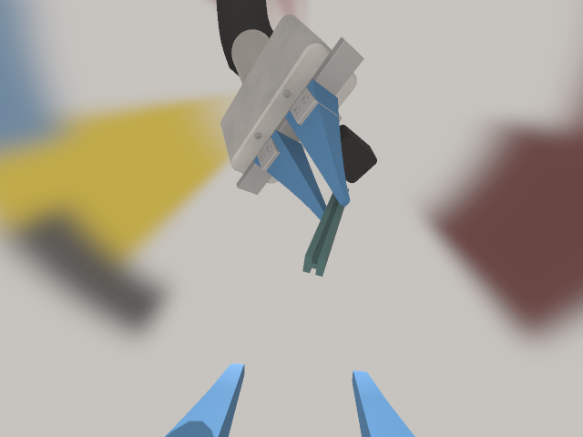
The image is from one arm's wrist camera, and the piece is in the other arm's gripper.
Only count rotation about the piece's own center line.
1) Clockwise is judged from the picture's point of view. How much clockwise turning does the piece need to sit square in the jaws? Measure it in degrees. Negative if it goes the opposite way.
31.5
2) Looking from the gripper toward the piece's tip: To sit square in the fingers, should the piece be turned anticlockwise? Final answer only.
yes
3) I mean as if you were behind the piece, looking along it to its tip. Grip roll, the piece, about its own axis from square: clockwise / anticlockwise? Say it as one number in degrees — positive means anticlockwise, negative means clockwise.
-31.5
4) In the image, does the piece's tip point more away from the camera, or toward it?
toward
